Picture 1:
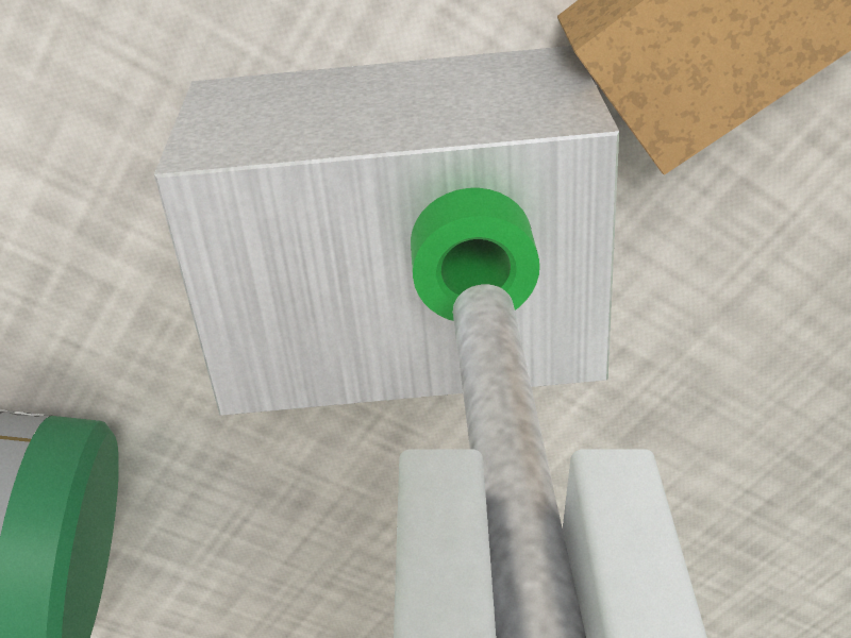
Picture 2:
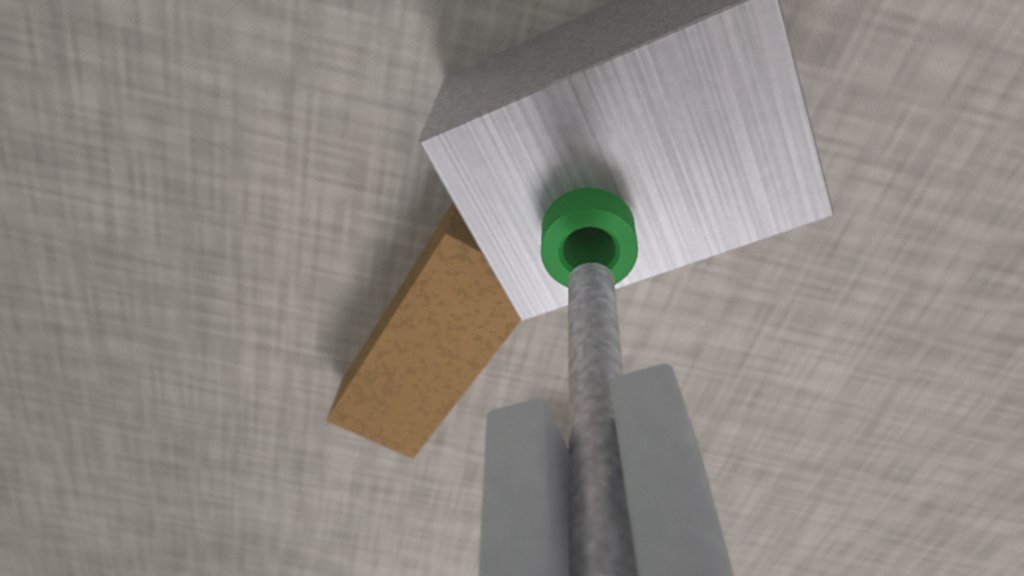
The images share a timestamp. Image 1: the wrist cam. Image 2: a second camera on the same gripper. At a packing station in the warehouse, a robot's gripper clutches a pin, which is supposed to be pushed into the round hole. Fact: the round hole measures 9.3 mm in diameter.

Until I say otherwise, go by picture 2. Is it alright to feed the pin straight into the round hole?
Yes. It's lined up and straight, so slide it straight in.
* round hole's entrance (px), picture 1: (476, 272)
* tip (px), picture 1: (483, 309)
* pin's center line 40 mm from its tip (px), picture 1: (526, 563)
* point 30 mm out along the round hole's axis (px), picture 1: (502, 423)
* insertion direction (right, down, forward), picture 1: [-0.05, -0.58, 0.81]
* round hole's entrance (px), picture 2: (589, 251)
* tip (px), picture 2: (591, 282)
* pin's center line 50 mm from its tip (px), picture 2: (604, 547)
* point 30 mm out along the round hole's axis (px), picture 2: (595, 366)
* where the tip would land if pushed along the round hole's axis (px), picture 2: (589, 252)
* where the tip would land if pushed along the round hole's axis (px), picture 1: (476, 270)
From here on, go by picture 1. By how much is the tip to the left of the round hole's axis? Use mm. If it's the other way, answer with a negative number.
0.0
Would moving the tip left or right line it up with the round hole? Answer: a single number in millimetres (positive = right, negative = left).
0.0
